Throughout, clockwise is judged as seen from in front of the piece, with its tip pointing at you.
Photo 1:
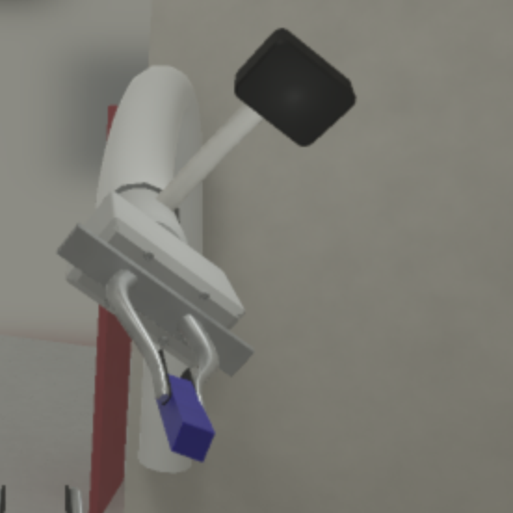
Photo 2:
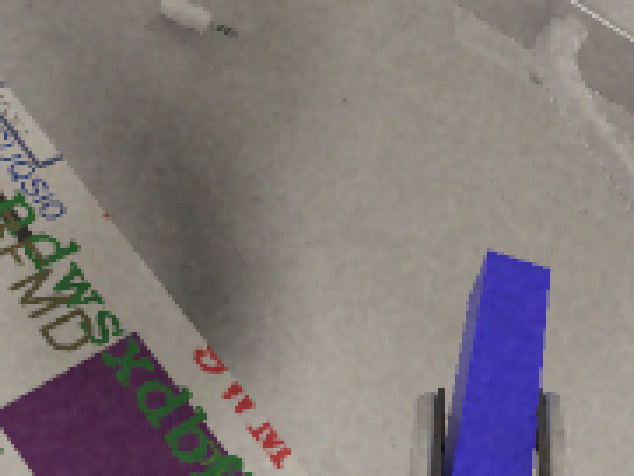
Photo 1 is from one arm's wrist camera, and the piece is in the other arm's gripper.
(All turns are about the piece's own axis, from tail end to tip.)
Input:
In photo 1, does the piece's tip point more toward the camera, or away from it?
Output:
toward
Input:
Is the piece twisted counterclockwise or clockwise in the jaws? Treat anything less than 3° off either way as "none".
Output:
counterclockwise
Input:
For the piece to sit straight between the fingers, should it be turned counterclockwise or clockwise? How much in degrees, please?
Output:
clockwise, 17°
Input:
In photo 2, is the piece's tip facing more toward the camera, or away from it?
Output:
away
